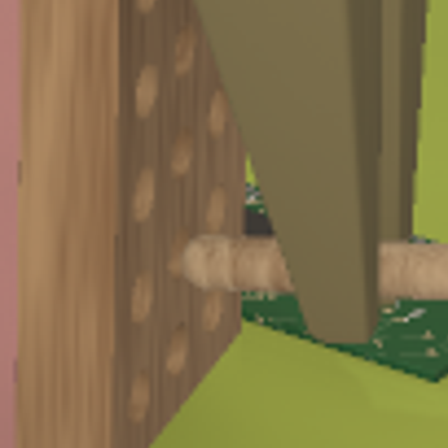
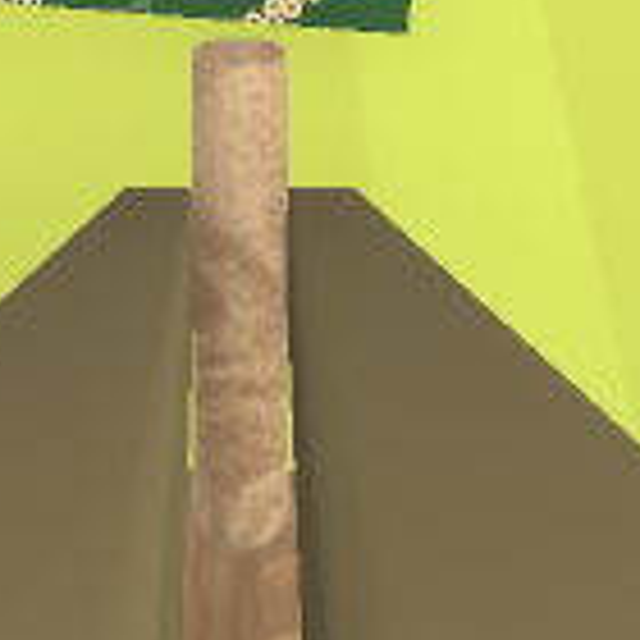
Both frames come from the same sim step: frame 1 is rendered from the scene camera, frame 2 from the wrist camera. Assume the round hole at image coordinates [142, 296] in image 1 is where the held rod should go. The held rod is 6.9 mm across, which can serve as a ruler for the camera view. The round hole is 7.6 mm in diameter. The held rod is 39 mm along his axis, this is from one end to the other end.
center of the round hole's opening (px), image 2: (311, 573)
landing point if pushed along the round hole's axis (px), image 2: (241, 590)
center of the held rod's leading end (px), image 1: (183, 260)
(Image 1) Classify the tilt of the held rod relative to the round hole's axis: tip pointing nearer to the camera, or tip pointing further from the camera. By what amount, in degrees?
4° further
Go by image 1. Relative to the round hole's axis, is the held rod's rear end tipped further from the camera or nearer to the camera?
nearer
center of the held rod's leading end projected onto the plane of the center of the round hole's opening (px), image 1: (157, 255)
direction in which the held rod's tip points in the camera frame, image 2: [0.01, 0.99, 0.17]
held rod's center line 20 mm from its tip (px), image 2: (240, 294)
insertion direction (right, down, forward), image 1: [-0.91, -0.11, 0.41]
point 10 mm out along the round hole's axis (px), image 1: (217, 311)
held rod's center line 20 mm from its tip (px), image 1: (334, 267)
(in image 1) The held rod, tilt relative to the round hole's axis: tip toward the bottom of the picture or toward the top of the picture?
down
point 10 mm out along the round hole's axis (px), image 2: (311, 445)
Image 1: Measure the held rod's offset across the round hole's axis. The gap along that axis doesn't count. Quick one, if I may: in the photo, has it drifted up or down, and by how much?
Up, 5.4 mm
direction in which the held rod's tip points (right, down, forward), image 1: [-0.90, 0.03, 0.44]
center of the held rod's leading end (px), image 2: (241, 544)
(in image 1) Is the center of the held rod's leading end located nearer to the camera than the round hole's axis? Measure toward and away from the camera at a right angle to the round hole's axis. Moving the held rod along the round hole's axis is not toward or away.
no
